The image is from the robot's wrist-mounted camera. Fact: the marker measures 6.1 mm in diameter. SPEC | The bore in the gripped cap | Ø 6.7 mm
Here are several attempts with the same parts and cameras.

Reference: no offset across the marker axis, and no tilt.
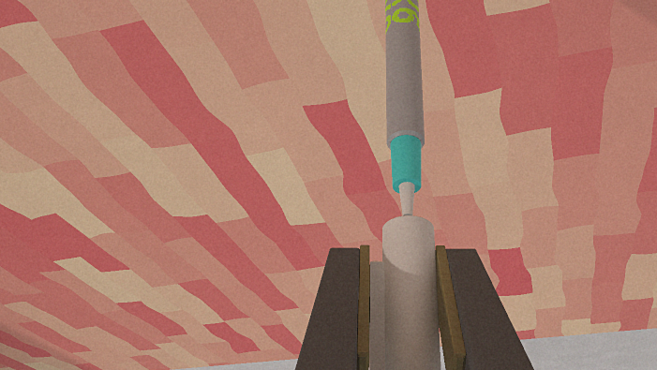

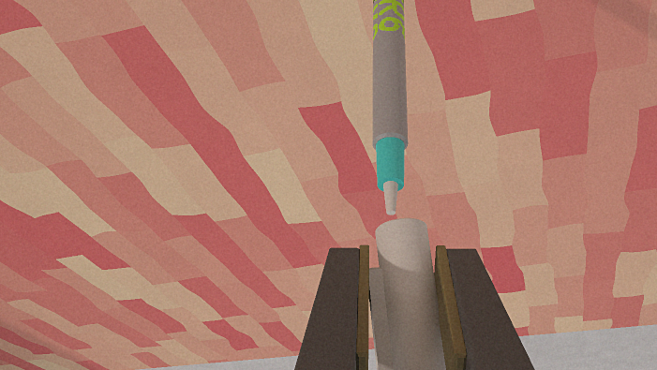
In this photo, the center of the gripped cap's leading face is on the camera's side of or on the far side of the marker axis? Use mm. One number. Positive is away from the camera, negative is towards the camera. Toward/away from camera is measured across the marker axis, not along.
-7.9
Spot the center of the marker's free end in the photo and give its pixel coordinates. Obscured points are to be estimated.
[391, 212]
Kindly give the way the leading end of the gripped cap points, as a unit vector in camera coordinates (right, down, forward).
[-0.09, -0.93, 0.36]
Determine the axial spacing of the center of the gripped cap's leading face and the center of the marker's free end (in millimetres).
8.3
